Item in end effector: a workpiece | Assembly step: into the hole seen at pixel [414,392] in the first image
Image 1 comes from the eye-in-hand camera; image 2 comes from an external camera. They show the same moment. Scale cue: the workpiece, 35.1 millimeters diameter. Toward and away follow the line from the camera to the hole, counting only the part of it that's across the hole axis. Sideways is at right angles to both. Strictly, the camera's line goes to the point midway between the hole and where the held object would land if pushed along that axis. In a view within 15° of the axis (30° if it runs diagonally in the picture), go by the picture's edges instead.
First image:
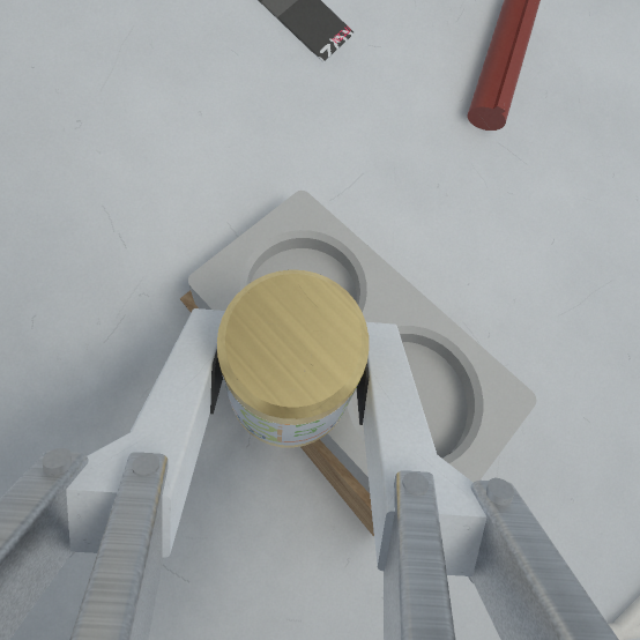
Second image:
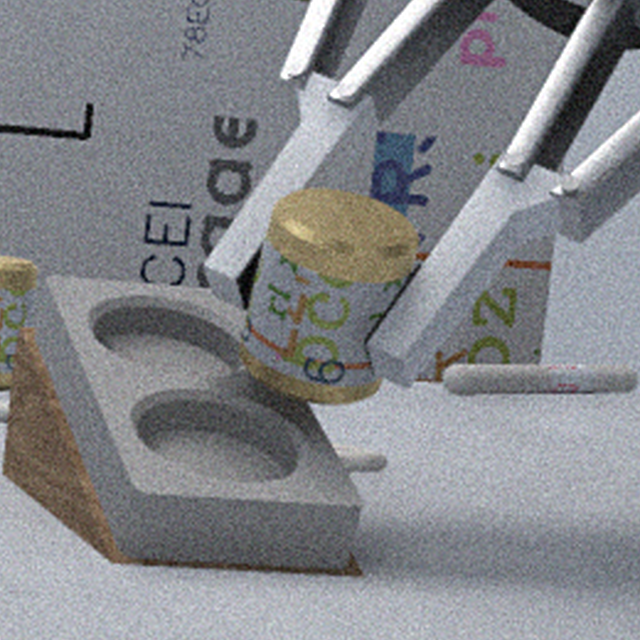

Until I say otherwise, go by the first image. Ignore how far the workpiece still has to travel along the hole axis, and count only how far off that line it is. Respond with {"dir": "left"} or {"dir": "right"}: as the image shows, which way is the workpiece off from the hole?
{"dir": "left"}
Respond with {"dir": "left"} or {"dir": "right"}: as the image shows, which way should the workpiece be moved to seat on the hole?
{"dir": "right"}
